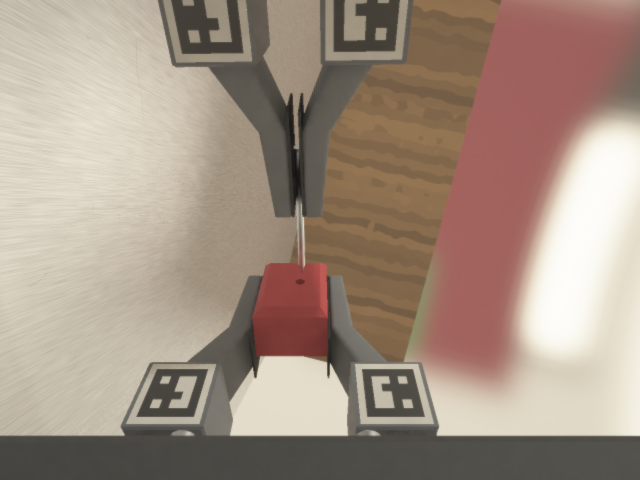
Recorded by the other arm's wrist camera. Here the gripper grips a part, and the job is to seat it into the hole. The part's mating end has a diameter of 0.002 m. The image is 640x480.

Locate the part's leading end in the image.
[302, 272]
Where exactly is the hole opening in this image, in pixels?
[300, 281]
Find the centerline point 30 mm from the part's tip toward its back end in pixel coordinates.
[299, 178]
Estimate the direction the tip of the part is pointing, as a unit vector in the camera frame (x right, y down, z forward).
[0.01, 0.90, 0.44]
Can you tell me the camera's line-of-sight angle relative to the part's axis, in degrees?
59.2 degrees
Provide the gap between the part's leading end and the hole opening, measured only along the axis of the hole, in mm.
2 mm
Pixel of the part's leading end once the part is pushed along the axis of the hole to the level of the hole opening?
[302, 277]
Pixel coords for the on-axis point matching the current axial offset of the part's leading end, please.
[299, 277]
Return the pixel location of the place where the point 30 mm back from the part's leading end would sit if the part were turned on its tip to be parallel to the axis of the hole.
[299, 179]
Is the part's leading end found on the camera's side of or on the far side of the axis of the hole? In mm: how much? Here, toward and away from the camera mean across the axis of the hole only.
Far side, 3 mm
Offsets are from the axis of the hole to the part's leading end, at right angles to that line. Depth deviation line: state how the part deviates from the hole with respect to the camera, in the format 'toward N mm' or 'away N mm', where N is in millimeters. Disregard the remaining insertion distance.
away 3 mm
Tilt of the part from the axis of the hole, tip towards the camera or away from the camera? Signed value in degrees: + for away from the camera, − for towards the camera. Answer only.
-1.1
